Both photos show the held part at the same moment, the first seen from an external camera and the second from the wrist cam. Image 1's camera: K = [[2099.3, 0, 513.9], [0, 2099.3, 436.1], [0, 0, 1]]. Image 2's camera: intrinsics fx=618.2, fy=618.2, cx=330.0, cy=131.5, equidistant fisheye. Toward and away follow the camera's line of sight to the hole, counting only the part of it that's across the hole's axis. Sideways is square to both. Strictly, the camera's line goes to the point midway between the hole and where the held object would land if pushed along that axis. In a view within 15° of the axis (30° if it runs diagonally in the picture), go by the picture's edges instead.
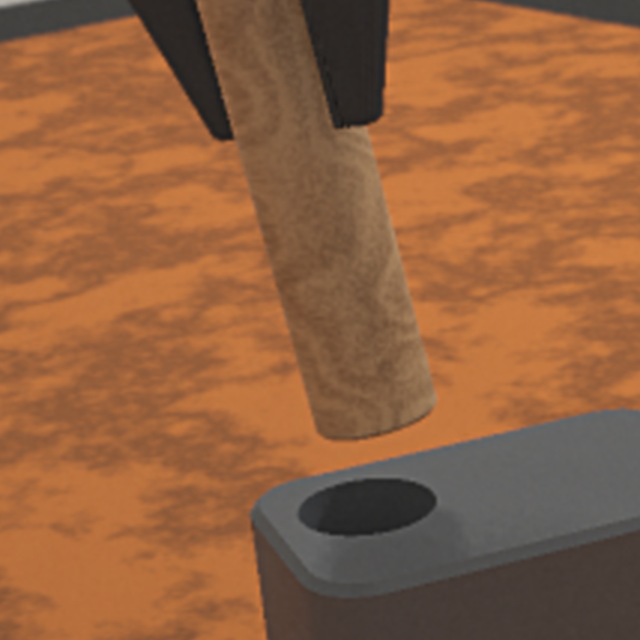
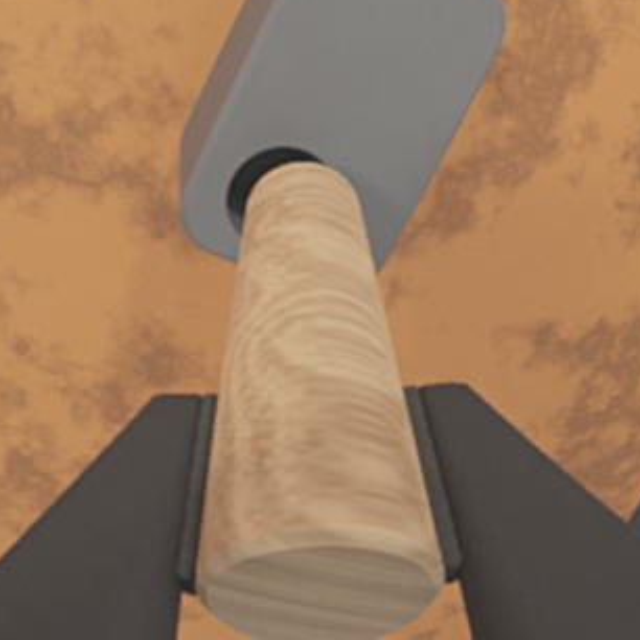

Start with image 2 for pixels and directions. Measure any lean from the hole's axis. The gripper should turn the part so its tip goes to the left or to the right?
So the tip goes to the left.
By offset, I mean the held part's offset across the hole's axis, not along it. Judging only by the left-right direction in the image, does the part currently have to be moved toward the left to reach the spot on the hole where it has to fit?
Yes
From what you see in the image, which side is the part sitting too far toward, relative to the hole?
The right
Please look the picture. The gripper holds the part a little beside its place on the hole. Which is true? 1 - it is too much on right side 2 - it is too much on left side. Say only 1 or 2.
1
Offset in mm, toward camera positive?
2.3 mm
